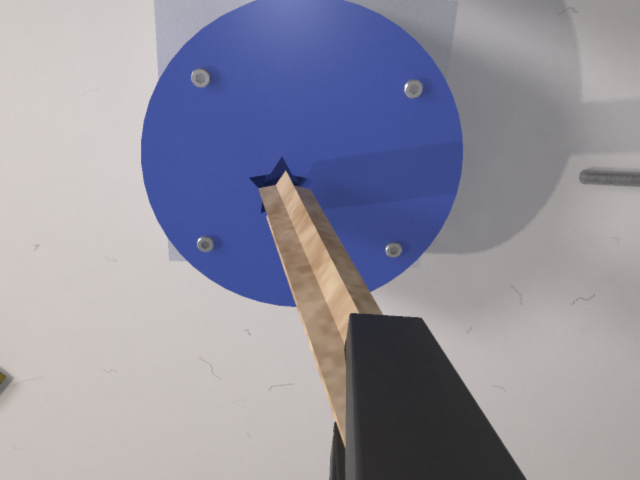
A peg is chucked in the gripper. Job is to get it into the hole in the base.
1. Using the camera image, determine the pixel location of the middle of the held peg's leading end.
(283, 196)
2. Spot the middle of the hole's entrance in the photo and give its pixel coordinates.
(280, 188)
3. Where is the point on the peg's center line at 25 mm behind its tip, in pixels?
(301, 236)
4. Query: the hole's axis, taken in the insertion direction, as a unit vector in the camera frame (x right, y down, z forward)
[-0.05, -0.41, 0.91]
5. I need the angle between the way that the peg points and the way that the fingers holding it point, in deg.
11
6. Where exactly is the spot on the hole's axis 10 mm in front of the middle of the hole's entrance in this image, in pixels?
(280, 202)
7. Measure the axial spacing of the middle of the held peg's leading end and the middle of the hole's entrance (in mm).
3.7
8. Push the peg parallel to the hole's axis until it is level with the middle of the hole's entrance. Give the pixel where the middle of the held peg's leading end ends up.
(283, 191)
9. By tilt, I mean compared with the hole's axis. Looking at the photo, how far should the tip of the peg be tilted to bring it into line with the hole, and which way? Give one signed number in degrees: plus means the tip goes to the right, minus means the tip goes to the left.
9°
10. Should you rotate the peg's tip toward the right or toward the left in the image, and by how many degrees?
Toward the right, 9°
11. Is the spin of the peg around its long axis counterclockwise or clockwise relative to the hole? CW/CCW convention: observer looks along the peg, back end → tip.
Clockwise
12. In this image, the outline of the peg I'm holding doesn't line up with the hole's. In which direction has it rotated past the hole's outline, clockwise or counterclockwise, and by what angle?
Clockwise, 2°.
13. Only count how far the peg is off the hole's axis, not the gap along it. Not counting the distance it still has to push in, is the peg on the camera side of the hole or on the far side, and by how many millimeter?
On the far side, 0.8 mm.
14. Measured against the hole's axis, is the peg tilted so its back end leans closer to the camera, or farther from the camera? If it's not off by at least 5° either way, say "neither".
neither
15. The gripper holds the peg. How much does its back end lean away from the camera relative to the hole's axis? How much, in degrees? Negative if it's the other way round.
0
